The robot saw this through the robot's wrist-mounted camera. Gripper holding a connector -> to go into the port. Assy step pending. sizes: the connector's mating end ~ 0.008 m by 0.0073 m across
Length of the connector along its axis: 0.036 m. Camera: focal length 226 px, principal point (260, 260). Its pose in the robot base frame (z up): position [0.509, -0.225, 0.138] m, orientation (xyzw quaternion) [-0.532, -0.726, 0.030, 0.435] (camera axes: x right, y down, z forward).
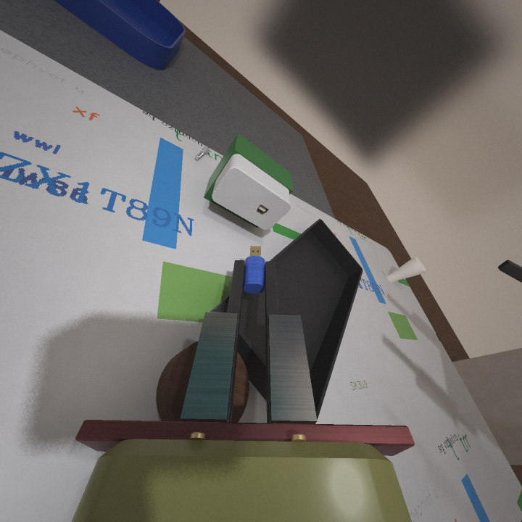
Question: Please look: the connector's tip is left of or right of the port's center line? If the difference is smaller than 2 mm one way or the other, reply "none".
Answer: left
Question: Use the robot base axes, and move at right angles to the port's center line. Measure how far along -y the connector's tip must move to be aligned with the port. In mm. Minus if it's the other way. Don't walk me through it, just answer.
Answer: -2.3
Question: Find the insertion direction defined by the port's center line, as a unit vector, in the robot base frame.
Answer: [-1.00, -0.05, 0.00]
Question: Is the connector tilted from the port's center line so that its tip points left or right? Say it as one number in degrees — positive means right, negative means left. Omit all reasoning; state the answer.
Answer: 0
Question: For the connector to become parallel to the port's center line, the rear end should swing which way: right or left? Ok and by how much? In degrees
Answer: 0°
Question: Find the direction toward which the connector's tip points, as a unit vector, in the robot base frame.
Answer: [-1.00, -0.05, 0.00]
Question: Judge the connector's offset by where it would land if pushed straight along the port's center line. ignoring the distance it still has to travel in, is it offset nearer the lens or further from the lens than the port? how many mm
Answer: further from the lens, 2.5 mm
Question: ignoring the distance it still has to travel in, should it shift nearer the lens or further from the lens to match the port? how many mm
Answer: nearer the lens, 2.5 mm
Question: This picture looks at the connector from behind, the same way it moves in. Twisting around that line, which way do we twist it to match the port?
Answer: Clockwise.
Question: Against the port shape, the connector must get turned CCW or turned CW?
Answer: CW
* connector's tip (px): (255, 249)
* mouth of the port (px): (262, 209)
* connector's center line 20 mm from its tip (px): (254, 269)
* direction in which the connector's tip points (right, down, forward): [0.01, -0.77, 0.64]
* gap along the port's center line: 45.4 mm
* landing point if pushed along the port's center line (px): (256, 212)
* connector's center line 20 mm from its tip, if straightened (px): (254, 269)
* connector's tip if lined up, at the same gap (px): (261, 247)
